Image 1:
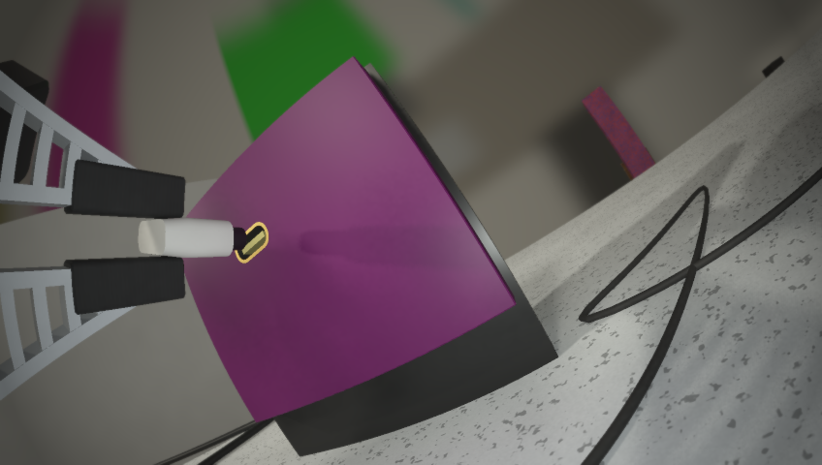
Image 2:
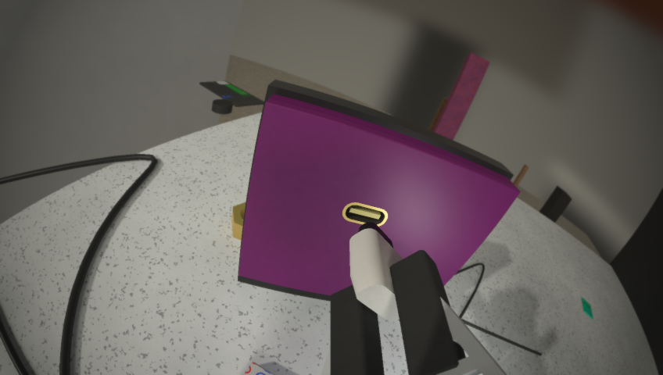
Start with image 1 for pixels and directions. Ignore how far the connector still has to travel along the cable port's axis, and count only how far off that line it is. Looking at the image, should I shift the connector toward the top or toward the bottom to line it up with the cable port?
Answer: Shift it toward the bottom of the image.
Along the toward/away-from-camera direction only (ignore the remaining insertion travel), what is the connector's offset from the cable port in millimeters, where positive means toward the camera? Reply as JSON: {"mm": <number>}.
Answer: {"mm": 2}
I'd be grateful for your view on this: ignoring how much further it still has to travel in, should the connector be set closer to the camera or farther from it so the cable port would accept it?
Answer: farther
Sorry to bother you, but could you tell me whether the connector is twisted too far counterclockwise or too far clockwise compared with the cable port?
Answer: Clockwise
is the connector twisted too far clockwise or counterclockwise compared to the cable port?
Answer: clockwise
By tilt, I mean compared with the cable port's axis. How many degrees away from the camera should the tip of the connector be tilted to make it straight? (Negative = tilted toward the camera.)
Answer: 4°
